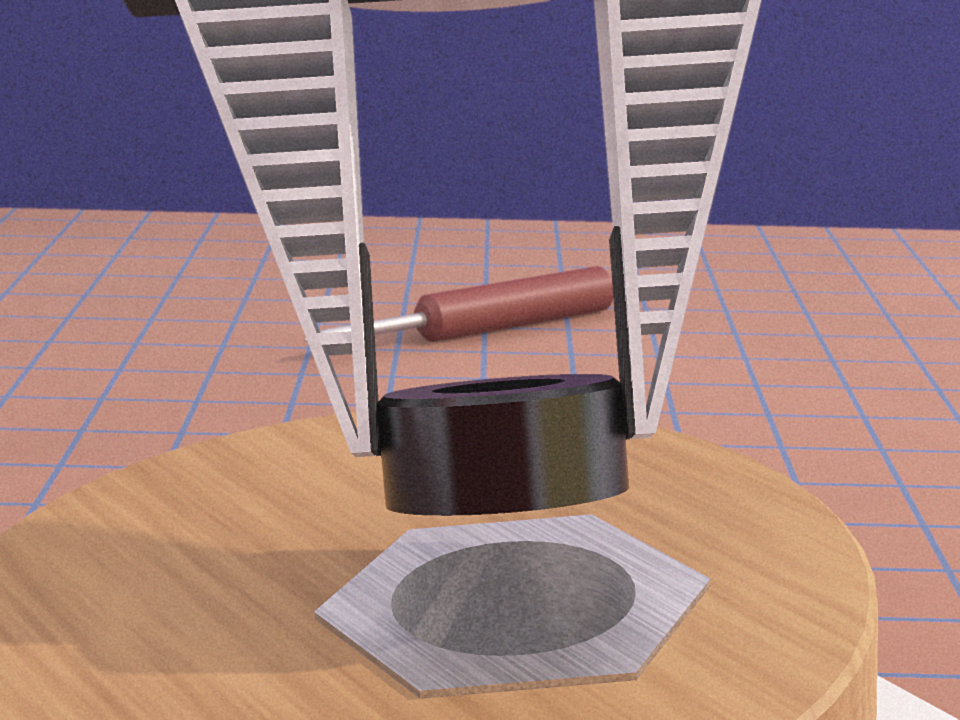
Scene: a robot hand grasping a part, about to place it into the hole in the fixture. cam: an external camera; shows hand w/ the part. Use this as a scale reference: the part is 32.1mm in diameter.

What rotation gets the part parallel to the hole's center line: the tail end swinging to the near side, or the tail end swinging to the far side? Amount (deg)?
17 deg to the near side
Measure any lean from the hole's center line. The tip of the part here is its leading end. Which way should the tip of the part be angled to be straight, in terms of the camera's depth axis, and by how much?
Away from the camera, 17°
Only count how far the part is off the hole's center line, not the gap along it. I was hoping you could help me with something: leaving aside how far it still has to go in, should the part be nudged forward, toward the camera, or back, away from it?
forward
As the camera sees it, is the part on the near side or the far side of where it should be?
the far side
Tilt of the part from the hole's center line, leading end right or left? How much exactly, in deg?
1 deg right
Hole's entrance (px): (513, 595)
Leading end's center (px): (507, 496)
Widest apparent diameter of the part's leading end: 244 px
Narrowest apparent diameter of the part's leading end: 32 px
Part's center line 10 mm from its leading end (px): (501, 420)
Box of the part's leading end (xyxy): [386, 478, 629, 515]
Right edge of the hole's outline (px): (635, 587)
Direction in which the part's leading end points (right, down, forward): [0.08, 0.99, 0.06]
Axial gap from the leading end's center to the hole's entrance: 13.0 mm
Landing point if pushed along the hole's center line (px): (512, 584)
